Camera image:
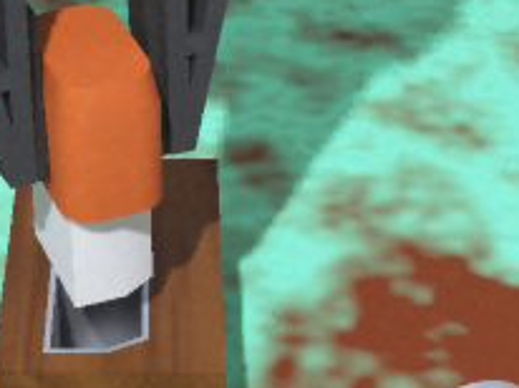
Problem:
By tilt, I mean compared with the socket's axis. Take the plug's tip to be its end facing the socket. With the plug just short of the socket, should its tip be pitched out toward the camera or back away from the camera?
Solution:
Out toward the camera

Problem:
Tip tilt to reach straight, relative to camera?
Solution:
3° toward the camera.

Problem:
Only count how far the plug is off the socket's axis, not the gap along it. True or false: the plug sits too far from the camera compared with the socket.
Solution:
True

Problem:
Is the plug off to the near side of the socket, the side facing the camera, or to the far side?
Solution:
far

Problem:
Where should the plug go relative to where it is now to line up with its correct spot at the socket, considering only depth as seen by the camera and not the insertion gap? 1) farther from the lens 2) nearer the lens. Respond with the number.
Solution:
2

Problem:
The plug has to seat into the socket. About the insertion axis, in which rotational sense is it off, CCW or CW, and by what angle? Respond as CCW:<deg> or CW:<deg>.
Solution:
CCW:21

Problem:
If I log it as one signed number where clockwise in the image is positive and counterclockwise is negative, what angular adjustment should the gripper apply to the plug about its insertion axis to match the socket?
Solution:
21°
